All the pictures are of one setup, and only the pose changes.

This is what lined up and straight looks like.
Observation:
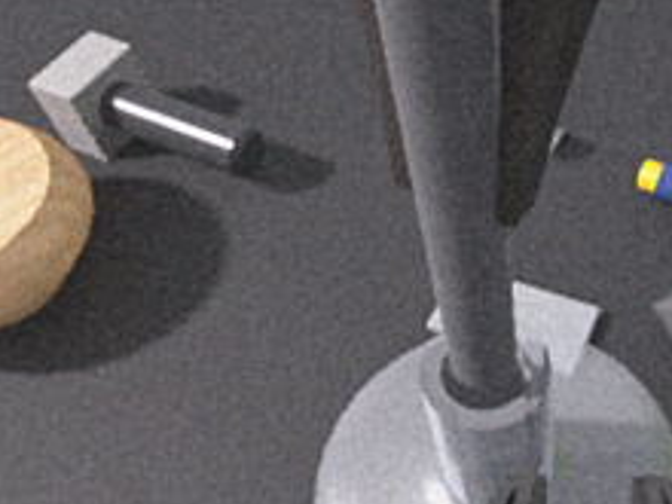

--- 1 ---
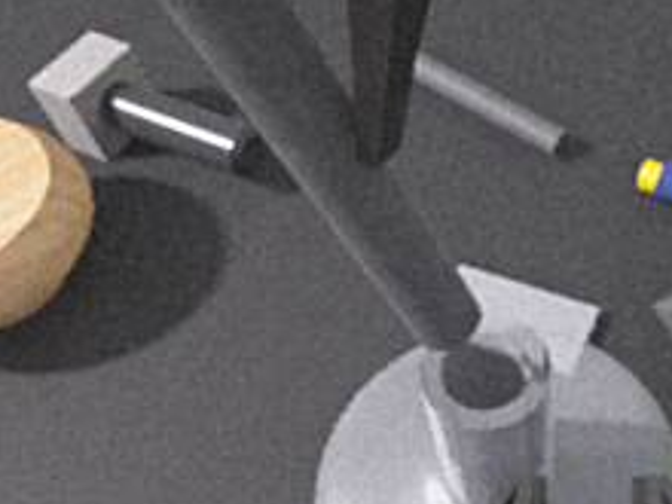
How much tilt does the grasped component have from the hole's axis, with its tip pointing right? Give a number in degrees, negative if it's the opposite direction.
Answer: +16.0
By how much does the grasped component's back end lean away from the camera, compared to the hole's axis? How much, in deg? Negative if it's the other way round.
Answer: +7.1
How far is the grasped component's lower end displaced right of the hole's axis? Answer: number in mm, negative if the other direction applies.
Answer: -3.7
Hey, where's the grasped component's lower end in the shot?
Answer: (449, 322)
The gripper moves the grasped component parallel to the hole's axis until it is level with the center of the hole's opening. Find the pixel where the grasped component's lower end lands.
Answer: (455, 354)

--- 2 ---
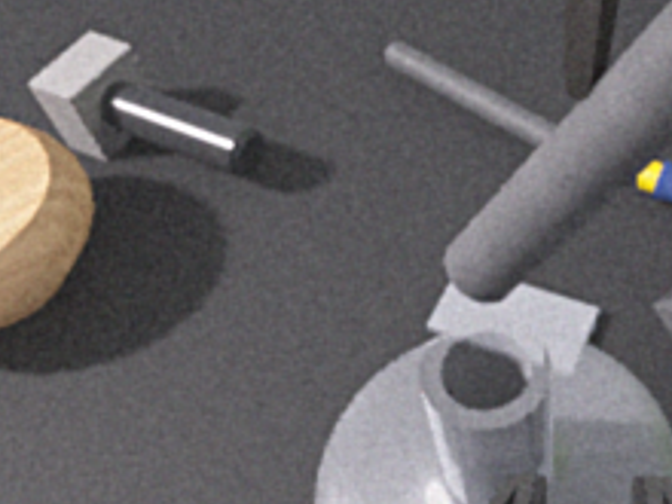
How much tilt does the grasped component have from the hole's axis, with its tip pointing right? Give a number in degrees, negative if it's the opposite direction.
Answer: -31.2
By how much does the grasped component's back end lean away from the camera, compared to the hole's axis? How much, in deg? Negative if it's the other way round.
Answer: -8.3
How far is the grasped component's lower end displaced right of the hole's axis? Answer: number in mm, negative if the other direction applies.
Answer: +0.9
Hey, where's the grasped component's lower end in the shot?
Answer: (479, 270)
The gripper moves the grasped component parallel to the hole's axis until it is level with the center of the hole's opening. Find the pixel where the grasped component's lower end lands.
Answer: (490, 352)

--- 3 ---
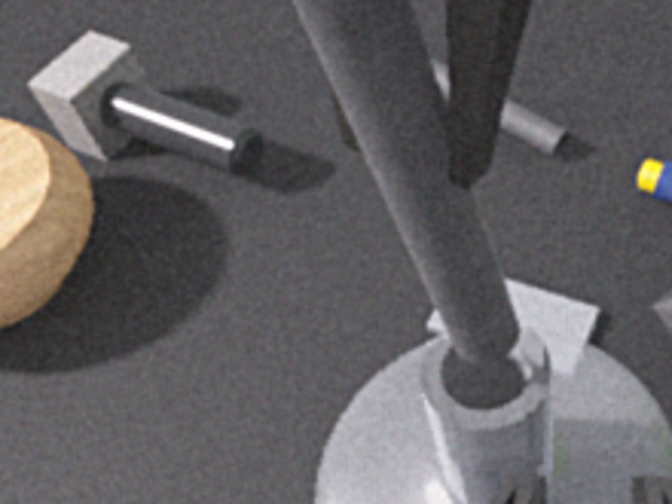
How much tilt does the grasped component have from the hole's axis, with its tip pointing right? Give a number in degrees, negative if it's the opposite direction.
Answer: +8.2
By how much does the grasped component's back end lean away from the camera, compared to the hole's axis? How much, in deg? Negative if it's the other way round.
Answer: +2.7
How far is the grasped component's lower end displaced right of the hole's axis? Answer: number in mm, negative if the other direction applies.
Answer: +0.7
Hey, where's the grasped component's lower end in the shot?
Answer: (486, 334)
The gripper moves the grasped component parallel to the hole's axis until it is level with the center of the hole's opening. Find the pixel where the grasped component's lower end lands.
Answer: (489, 356)

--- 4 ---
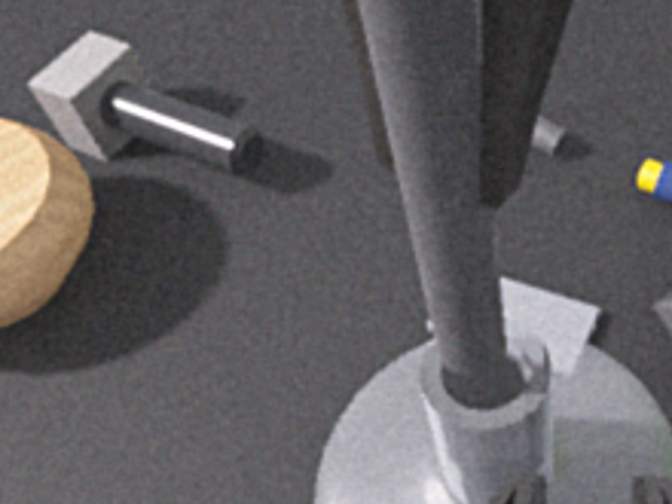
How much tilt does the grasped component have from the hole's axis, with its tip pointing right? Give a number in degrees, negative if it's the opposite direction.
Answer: 0.0
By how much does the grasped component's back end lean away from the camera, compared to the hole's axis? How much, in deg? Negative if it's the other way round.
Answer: 0.0
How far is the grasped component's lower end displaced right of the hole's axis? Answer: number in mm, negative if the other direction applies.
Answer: -1.3
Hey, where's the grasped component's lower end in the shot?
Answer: (472, 345)
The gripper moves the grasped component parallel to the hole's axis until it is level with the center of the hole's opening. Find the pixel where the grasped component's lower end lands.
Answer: (475, 365)

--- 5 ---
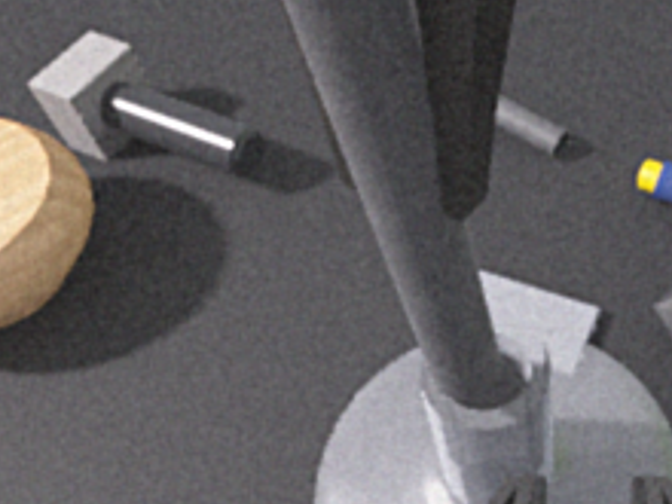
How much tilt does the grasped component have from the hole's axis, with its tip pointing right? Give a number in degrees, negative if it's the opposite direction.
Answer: +4.5
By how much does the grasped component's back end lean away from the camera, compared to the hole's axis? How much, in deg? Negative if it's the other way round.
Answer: +3.2
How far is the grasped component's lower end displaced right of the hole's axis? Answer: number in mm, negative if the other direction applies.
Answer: -2.3
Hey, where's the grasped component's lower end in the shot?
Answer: (467, 369)
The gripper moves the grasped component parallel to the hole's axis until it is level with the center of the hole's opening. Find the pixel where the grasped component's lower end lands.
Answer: (471, 392)

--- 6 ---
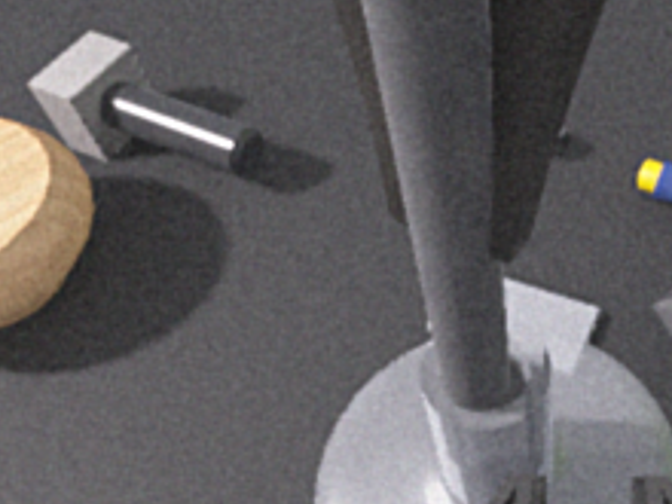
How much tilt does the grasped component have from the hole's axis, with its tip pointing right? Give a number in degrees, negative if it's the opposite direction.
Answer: -0.7
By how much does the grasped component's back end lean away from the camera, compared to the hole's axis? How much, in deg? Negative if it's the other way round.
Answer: -1.2
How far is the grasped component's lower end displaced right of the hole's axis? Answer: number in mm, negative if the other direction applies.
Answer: -1.4
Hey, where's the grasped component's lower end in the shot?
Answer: (476, 380)
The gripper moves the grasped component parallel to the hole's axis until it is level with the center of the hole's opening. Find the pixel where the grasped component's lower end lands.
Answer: (477, 383)

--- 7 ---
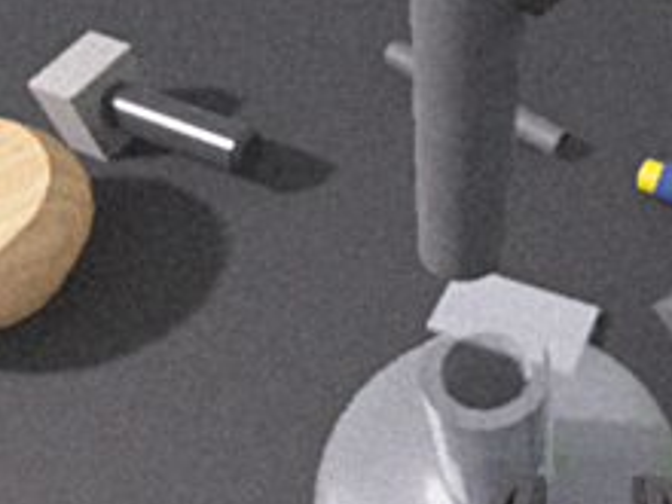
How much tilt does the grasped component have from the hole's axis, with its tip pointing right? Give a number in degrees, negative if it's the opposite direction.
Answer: -6.5
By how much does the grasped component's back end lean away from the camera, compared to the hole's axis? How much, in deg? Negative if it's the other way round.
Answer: +1.9
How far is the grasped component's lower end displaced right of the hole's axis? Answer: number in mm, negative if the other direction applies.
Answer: -0.7
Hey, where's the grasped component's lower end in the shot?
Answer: (462, 248)
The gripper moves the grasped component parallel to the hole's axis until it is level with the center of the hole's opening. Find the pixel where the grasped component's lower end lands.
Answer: (482, 382)
